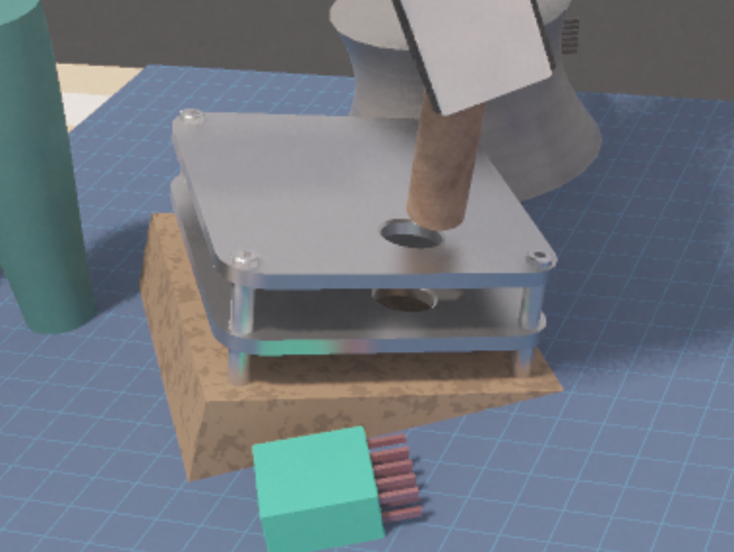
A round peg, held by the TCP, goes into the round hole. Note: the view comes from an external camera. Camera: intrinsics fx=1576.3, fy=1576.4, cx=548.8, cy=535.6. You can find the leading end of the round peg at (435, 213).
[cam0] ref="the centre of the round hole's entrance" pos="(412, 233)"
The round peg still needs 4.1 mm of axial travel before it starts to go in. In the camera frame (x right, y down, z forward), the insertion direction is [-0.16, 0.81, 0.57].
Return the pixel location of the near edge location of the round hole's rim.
(410, 246)
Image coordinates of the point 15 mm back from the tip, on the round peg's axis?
(444, 160)
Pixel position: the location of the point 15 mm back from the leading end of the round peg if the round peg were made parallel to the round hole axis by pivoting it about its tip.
(442, 151)
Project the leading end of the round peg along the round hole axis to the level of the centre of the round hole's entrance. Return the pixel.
(432, 230)
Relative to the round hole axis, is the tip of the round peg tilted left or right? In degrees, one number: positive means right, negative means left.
-2
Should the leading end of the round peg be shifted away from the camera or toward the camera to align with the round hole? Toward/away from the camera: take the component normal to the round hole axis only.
toward
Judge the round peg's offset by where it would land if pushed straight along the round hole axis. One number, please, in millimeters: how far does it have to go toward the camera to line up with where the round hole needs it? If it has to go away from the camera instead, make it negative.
+3.3 mm
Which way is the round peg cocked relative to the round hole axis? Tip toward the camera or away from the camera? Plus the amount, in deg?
15 deg away
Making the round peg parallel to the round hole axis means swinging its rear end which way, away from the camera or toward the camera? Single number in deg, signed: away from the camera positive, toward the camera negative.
15
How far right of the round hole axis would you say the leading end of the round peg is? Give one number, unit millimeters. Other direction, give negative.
4.7
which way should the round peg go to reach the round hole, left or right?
left
